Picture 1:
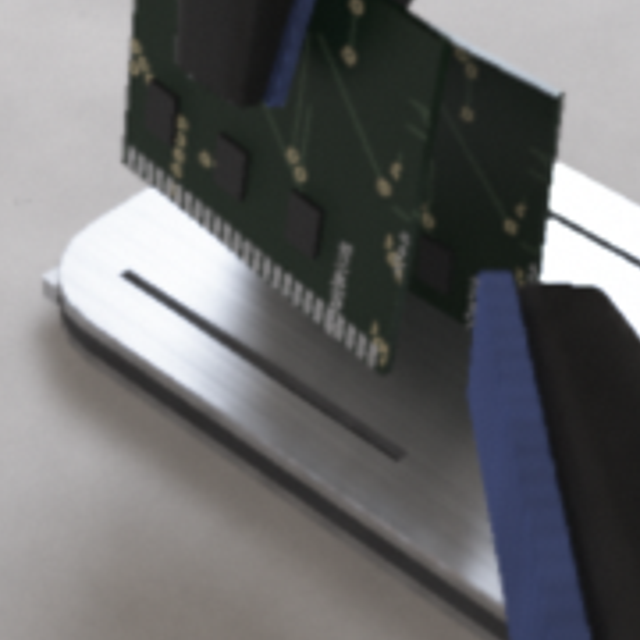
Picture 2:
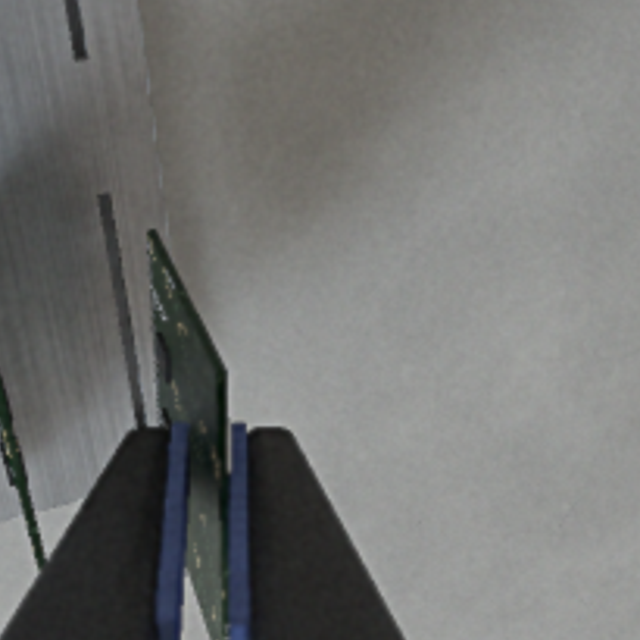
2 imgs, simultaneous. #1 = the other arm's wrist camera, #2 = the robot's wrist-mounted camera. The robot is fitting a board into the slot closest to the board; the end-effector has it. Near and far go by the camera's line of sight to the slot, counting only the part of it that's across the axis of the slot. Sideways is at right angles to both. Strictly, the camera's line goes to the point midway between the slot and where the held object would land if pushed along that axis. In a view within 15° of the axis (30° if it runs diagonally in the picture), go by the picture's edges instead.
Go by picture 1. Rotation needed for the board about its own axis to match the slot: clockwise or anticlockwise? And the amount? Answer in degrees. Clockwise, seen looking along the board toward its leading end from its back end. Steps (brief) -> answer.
Across its leading end, its midline runs from (128, 164) to (383, 372)
Matched to the slot, that would run from (116, 170) to (396, 365)
So it's rolled about 5° clockwise
So: 5° anticlockwise

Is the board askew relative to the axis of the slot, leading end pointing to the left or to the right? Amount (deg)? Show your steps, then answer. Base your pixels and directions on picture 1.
Leading end at (250, 263)
20 mm back along its center line: (265, 140)
If it were straight, that would be at (251, 140)
The difference has a component of 14.3 px to the right
At about 8.04 px/mm, that's 14.3 / 8.04 = 1.8 mm
Its back end leans asin(1.8 / 20) = 5° that way, so its leading end points to the left
So: 5° left

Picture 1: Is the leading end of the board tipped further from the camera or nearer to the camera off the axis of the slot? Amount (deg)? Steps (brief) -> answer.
If it were straight, the board would be seen about 50° from end-on
It's seen about 50° from end-on
Its back end leans 50 - 50 = 0°
So: 0°

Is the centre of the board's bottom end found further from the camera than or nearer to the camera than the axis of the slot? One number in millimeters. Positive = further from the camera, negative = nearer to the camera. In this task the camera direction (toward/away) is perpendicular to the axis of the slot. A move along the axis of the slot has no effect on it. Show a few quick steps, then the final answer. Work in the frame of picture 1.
Picture 1: leading end at (250, 263), slot at (256, 360)
Picture 2: leading end at (159, 371), slot at (125, 325)
Let g be the gap along the axis, d the offset away from picture 1's camera, and s the offset to the right in picture 1
s ≈ -0.9 mm
In picture 1 it looks 12.6 mm out along the axis: 0.73 g + 0.68 d = 12.6
In picture 2 it looks 1.6 mm across the axis (right is positive): -0.88 d - 0.48 s = 1.6
Solving: g = 18.5 mm, d = -1.3 mm
So: -1.3
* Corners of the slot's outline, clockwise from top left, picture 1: (116, 275), (128, 267), (408, 453), (396, 462)
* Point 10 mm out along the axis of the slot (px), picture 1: (256, 305)
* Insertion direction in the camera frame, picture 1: [0.02, 0.75, 0.67]
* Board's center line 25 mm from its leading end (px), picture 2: (188, 445)
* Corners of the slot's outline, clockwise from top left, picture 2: (97, 195), (110, 192), (150, 437), (138, 440)
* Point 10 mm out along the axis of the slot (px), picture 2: (138, 351)
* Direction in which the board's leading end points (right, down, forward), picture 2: [-0.24, -0.52, 0.82]
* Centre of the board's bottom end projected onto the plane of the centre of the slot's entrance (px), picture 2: (133, 322)
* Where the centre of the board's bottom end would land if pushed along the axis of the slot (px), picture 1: (249, 366)

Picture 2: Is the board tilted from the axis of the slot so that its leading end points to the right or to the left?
Right

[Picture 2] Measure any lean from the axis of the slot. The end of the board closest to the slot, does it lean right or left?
It leans right.
